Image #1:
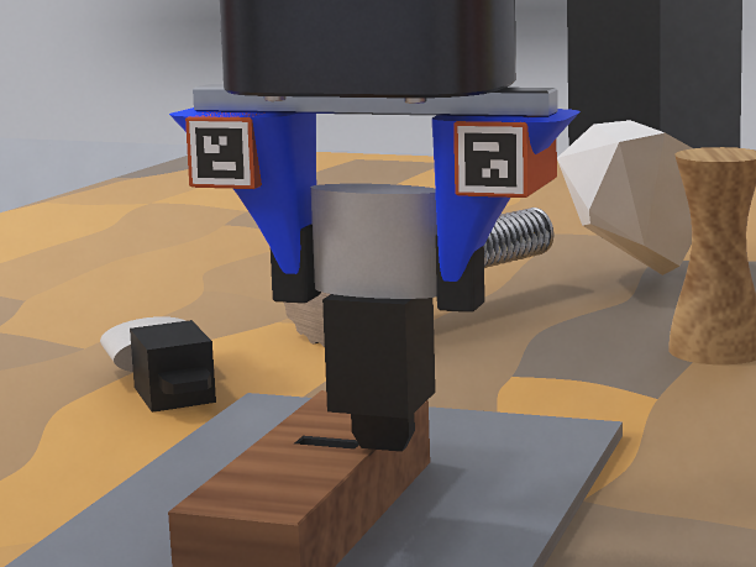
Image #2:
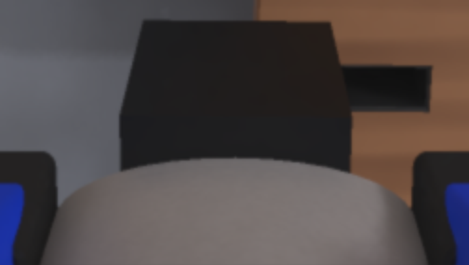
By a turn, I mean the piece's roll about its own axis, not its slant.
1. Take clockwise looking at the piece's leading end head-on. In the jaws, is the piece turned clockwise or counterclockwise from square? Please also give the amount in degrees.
0°
